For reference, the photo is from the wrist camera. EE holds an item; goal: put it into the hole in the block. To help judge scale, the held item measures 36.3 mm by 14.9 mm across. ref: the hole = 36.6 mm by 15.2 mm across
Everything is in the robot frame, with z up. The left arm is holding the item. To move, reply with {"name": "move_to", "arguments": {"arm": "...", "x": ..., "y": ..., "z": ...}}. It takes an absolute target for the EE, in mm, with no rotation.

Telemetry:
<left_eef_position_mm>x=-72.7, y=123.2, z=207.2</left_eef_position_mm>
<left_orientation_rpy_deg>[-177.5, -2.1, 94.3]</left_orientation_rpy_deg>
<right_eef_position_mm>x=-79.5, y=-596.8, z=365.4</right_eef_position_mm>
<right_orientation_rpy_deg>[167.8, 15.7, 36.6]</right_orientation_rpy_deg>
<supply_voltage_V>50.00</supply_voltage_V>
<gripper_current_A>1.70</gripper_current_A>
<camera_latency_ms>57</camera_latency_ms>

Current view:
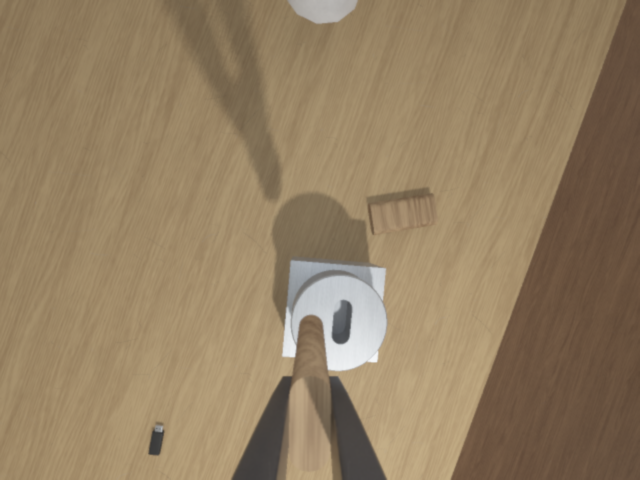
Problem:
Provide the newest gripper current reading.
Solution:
1.70 A
